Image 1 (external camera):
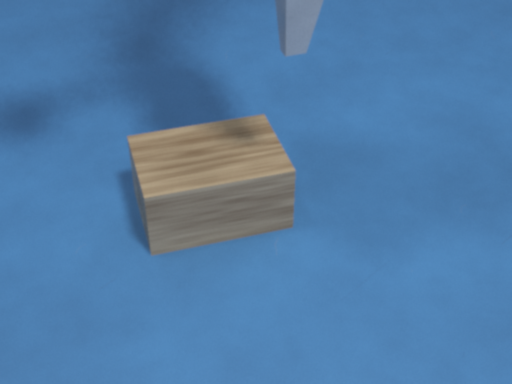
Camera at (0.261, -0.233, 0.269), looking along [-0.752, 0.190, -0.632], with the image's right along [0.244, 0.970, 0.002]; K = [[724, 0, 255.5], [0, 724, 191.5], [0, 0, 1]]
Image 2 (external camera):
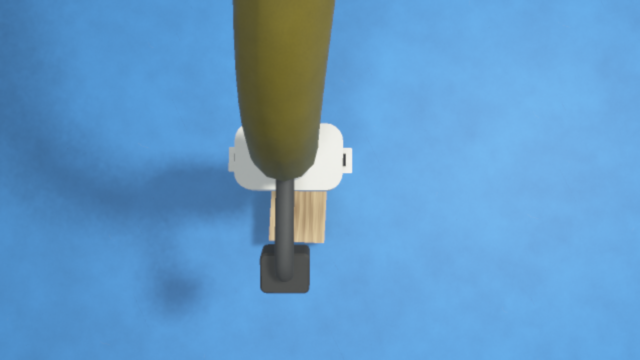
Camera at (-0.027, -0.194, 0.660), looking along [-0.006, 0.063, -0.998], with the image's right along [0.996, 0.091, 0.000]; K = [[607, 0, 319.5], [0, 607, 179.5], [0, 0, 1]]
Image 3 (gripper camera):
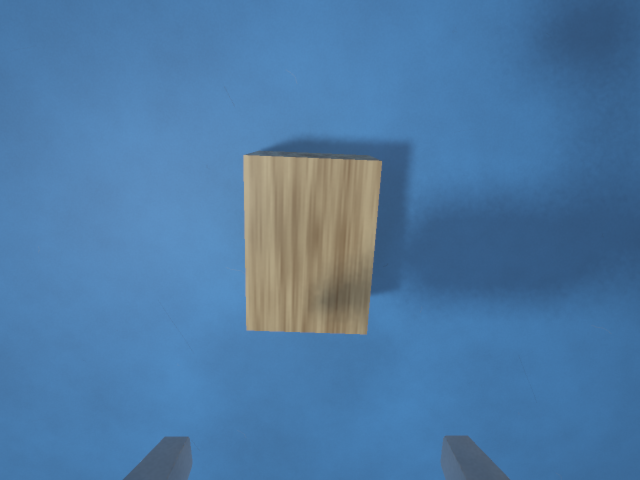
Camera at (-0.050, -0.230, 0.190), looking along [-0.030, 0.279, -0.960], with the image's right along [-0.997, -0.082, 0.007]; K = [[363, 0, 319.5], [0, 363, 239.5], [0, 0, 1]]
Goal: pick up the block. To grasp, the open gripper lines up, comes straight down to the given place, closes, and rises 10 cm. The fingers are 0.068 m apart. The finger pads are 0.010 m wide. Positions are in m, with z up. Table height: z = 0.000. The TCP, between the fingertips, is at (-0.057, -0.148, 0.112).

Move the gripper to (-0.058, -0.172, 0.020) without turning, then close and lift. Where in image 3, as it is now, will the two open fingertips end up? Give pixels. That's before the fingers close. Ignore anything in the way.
(255, 257) and (392, 257)

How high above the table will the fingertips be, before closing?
0.020 m

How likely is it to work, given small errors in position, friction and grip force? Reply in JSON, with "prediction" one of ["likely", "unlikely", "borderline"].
{"prediction": "borderline"}
